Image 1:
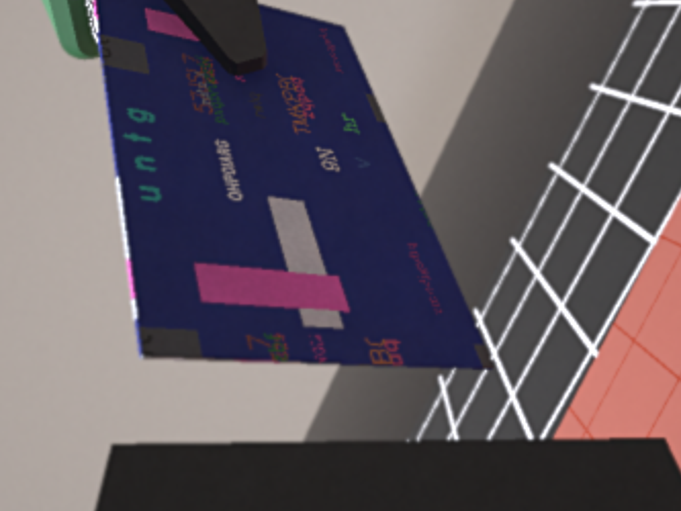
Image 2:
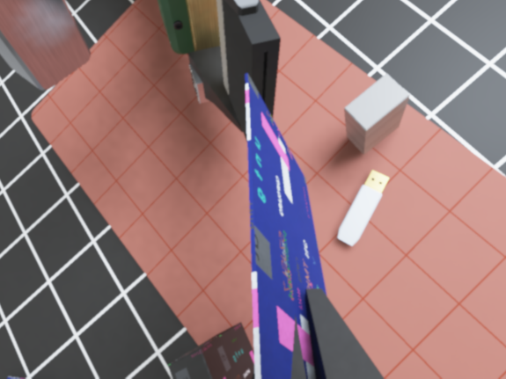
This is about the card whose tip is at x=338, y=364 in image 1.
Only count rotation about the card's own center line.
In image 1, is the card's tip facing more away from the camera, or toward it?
toward
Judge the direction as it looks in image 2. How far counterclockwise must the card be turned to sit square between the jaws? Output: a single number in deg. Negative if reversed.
-23
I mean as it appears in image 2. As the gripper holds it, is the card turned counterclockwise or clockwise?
counterclockwise
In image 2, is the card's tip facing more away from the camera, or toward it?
away
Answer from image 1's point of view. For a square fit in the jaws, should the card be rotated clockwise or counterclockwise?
counterclockwise
